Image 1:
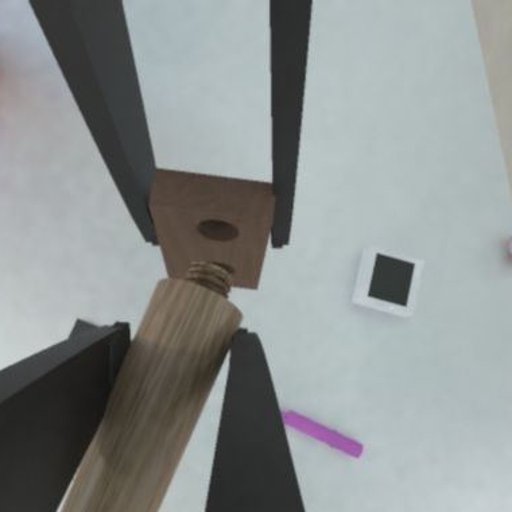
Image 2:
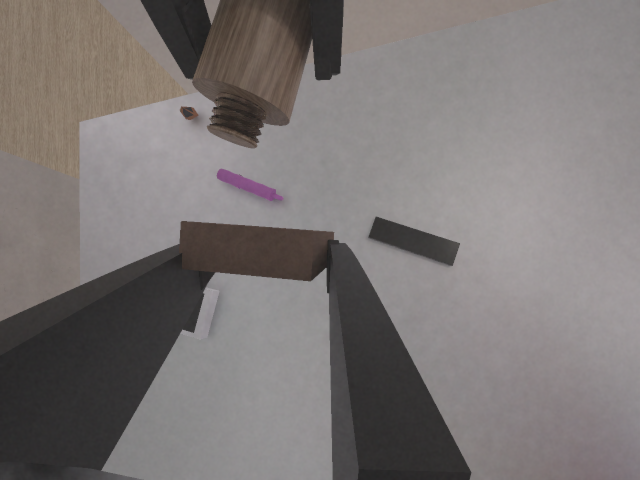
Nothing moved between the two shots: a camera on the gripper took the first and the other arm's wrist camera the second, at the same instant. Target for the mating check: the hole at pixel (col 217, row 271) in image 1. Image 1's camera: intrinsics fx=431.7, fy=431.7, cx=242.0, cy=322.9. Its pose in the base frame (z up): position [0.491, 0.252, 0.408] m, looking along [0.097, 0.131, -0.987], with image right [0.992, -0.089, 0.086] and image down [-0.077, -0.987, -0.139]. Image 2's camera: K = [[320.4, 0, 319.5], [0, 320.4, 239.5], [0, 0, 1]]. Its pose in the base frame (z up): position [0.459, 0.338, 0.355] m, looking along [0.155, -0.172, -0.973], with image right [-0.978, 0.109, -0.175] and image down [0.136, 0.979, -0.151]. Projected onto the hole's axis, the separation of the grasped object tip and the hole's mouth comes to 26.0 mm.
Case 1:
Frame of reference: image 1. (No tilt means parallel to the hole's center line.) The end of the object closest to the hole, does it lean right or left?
It leans right.
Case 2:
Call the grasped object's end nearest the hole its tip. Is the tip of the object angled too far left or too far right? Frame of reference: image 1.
Too far right
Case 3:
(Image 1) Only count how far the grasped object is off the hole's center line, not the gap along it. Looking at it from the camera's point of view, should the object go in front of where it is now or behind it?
behind
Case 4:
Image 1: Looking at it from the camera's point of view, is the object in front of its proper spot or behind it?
front
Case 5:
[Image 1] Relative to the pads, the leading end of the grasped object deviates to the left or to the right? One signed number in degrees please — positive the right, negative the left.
+17.5
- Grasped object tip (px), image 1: [212, 273]
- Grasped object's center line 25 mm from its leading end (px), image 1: [182, 342]
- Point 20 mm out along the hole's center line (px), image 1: [212, 311]
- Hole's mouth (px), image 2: [278, 227]
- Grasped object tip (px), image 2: [232, 139]
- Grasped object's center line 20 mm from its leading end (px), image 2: [251, 75]
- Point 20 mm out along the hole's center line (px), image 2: [281, 185]
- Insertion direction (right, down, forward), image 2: [-0.07, 1.00, 0.03]
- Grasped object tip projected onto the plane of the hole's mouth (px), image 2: [226, 224]
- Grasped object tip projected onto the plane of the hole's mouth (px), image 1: [222, 205]
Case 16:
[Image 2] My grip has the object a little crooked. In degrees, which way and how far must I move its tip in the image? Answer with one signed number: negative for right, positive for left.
-13.3°
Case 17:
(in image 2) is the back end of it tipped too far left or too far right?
right
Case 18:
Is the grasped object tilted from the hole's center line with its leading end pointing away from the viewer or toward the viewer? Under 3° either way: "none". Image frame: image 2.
Away
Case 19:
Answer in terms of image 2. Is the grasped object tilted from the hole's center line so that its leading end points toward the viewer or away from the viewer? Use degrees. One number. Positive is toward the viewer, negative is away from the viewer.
-4.2
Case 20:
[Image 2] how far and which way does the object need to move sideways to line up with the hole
19.1 mm right
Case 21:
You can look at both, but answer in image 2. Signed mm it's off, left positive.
19.1 mm
